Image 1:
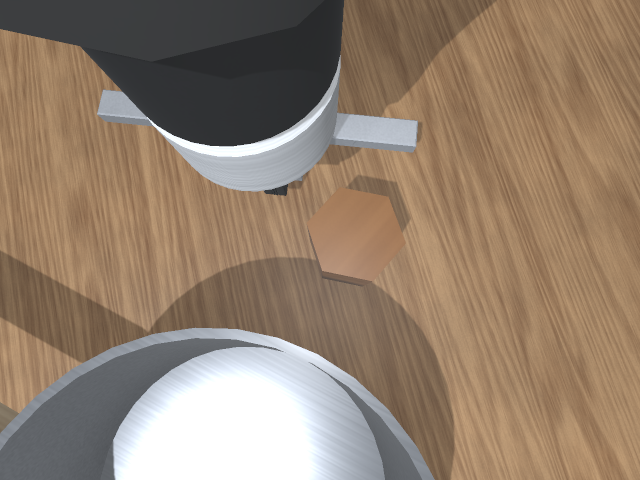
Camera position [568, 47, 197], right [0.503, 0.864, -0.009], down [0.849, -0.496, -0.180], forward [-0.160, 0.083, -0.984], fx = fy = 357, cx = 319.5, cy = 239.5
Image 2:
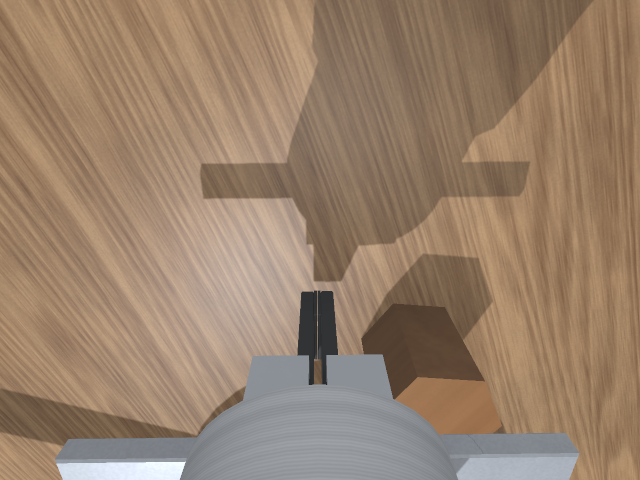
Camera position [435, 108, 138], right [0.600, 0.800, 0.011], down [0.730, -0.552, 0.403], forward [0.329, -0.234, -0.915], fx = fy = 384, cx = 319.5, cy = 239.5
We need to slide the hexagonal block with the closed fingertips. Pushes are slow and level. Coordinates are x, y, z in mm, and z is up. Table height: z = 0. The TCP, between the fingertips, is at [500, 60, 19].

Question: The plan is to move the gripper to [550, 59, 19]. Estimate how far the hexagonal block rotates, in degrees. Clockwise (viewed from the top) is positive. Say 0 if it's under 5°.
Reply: -43

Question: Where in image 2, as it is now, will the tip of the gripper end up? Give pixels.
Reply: [388, 393]
